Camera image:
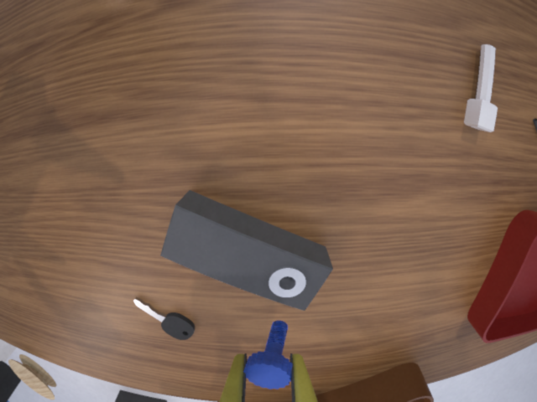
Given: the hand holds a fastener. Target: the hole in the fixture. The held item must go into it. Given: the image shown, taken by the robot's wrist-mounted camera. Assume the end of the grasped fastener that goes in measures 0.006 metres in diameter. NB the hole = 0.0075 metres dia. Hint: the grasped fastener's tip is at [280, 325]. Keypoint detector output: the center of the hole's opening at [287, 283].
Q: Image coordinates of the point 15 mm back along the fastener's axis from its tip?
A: [272, 357]
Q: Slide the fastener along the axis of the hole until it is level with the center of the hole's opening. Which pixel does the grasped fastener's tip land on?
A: [279, 283]
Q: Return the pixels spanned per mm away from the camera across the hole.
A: 1.8
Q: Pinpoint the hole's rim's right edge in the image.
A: [295, 282]
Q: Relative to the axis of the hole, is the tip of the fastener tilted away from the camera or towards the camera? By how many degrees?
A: 0°
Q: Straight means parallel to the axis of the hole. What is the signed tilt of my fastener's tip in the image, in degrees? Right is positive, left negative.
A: 10°
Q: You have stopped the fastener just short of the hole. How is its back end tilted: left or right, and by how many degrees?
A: Left, 10°
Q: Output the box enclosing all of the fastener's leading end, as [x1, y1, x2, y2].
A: [272, 319, 287, 330]
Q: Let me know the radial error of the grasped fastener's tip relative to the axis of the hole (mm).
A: 3.6
